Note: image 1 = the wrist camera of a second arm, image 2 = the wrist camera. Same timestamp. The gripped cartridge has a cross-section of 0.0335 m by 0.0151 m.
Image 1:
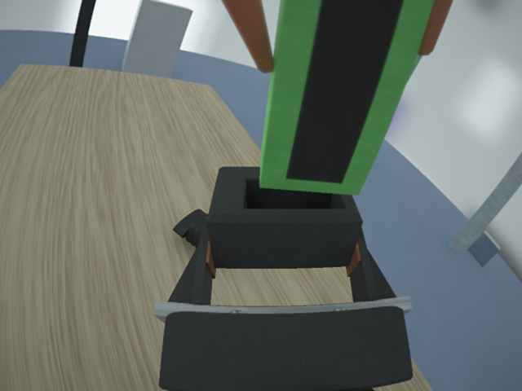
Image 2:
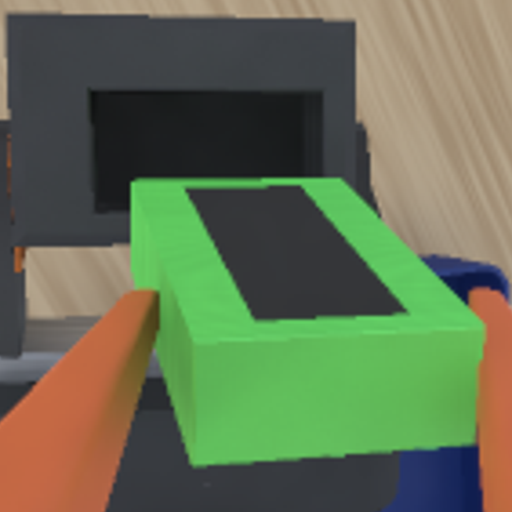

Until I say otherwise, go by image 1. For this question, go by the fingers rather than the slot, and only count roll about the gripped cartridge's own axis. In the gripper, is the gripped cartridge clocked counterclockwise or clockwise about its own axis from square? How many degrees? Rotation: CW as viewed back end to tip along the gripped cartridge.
3.5° clockwise
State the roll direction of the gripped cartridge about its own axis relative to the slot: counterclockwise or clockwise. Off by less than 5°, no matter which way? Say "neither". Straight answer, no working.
neither
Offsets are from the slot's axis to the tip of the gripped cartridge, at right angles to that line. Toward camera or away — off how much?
10.3 mm toward the camera.
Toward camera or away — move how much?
10.3 mm away from the camera.
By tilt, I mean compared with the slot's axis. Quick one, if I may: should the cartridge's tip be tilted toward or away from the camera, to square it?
Toward
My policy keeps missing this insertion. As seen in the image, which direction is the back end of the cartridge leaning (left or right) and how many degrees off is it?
Right, 7.3 degrees
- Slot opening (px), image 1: (293, 192)
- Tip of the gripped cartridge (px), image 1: (308, 176)
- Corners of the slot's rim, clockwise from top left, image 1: (246, 178), (334, 178), (345, 207), (243, 208)
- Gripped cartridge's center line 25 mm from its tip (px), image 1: (325, 114)
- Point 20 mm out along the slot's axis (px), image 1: (296, 147)
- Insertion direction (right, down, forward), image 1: [0.00, 0.82, 0.58]
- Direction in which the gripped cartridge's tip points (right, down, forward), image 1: [-0.10, 0.69, 0.72]
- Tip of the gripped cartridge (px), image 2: (236, 224)
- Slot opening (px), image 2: (209, 152)
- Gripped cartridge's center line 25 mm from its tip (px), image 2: (266, 272)
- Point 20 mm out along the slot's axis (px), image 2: (216, 156)
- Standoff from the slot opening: 14.6 mm
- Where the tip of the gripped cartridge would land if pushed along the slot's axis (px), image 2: (230, 216)
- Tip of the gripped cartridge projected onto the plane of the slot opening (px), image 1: (304, 209)
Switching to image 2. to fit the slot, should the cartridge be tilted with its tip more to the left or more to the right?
right
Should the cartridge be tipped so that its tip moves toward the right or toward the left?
Its tip should move toward the right.
